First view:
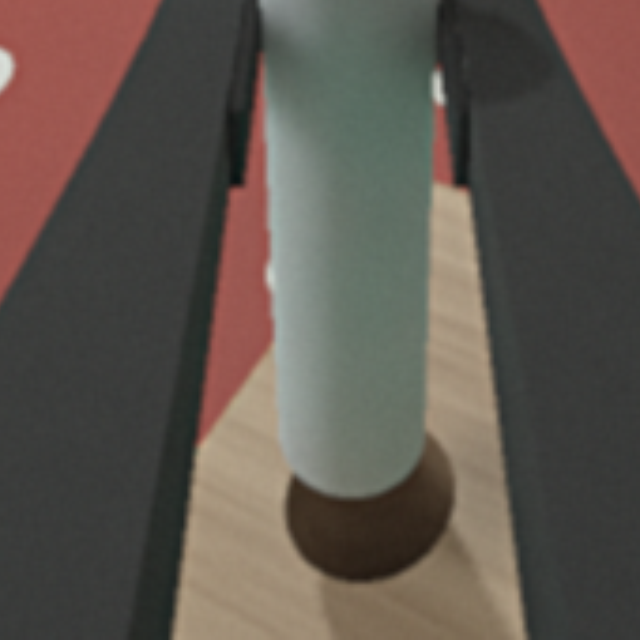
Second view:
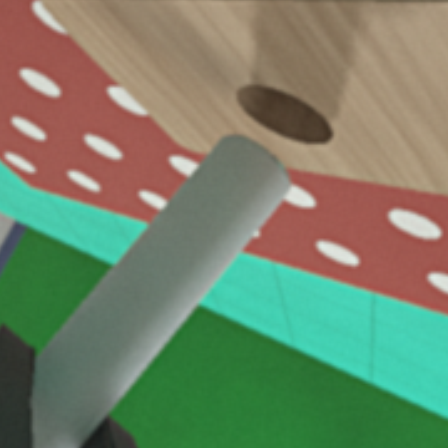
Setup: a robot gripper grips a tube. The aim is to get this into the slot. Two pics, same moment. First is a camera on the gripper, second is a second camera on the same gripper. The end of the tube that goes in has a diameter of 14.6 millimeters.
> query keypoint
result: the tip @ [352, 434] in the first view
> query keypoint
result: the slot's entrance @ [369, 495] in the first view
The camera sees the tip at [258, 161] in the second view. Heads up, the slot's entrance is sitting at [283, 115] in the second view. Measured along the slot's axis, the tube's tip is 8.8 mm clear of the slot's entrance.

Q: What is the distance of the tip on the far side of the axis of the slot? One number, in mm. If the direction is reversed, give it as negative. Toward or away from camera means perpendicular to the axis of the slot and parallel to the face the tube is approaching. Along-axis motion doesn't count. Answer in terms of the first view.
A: +1
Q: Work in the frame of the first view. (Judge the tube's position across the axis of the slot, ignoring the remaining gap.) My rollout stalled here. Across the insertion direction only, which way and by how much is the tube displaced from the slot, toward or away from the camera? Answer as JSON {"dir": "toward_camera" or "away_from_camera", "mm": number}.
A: {"dir": "away_from_camera", "mm": 1}
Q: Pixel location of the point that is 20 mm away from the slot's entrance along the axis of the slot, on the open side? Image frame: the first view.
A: [329, 368]
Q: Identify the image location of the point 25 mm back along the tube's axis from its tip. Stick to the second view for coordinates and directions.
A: [165, 272]
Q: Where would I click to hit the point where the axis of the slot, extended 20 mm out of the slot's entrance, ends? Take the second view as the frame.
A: [229, 217]
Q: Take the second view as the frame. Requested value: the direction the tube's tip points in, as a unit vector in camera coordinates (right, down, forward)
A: [0.64, -0.76, 0.13]
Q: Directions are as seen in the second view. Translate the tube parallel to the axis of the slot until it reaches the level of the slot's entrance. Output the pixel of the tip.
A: [282, 116]
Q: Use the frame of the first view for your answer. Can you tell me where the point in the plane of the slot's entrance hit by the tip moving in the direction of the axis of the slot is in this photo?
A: [369, 488]
